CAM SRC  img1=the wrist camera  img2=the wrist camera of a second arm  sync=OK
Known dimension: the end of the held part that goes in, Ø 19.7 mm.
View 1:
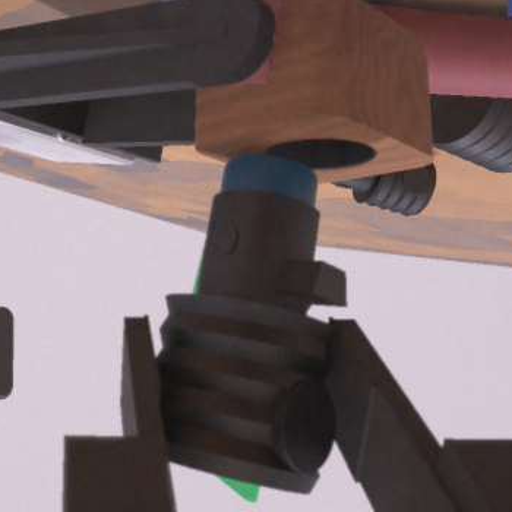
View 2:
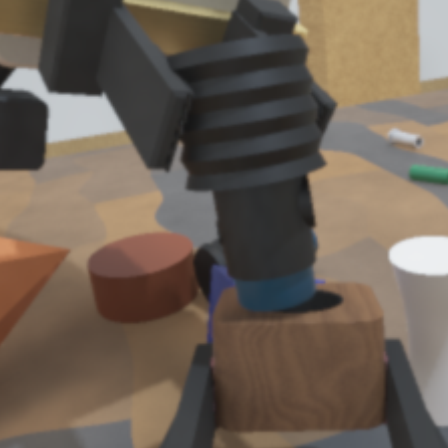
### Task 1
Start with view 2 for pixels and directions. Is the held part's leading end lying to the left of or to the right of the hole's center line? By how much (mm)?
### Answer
left, 5 mm

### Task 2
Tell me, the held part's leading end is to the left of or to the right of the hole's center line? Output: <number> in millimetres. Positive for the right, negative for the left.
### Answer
-5

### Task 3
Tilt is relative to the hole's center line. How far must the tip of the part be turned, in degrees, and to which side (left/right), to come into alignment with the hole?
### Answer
8 degrees, left

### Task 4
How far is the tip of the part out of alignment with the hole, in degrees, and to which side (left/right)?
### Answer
8 degrees, right

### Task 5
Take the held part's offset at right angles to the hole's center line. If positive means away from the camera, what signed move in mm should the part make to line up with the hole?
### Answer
+8 mm

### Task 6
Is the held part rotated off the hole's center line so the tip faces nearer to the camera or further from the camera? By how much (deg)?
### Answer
further, 4°

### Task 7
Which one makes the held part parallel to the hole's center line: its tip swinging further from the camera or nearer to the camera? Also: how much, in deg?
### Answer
nearer, 4°
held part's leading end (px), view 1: x=271, y=171
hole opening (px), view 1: x=318, y=155
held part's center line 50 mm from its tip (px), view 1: x=233, y=413
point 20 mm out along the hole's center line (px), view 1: x=319, y=249
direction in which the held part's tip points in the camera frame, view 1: [0.22, -0.93, 0.29]
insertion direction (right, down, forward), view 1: [0.07, -0.96, 0.27]
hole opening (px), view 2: x=299, y=299
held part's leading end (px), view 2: x=277, y=296
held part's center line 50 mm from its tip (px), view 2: x=241, y=93
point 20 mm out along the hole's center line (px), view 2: x=296, y=224
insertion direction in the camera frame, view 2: [0.03, 0.99, 0.10]
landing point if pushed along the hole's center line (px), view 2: x=278, y=309
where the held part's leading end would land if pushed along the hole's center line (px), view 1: x=271, y=156
